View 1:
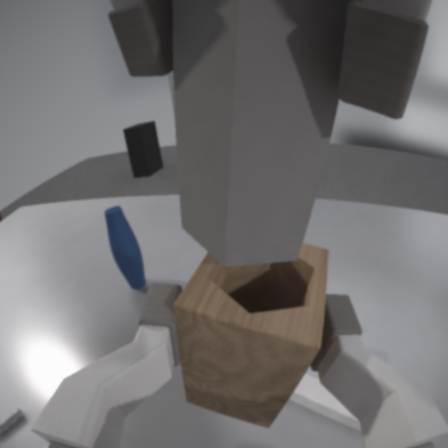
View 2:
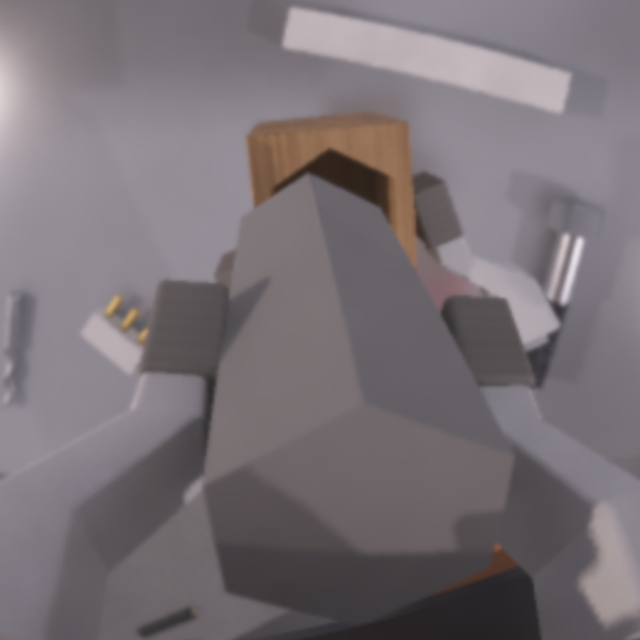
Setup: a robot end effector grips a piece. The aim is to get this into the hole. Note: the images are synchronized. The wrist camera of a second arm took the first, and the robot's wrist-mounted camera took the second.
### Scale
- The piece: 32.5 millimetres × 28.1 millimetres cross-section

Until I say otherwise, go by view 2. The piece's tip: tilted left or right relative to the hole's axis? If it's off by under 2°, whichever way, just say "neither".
neither
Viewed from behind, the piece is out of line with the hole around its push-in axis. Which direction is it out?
Clockwise
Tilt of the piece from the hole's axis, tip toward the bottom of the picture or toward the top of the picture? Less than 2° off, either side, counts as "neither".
up
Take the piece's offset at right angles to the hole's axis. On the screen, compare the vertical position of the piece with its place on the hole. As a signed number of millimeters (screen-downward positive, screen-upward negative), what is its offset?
+3.1 mm
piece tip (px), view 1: (247, 223)
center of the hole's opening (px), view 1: (264, 272)
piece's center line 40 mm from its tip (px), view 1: (265, 52)
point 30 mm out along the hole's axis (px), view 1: (283, 173)
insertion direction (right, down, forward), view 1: [-0.06, 0.74, 0.67]
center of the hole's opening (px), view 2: (335, 218)
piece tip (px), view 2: (312, 249)
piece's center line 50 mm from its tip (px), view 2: (337, 387)
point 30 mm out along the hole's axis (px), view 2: (348, 252)
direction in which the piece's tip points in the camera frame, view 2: [0.00, -0.35, 0.94]
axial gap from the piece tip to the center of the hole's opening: 16.2 mm
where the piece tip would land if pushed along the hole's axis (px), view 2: (309, 231)
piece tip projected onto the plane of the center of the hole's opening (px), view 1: (241, 272)
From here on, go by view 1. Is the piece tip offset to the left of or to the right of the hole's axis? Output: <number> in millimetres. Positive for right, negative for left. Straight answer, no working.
-6.5
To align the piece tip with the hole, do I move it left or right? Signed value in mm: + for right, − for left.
6.5
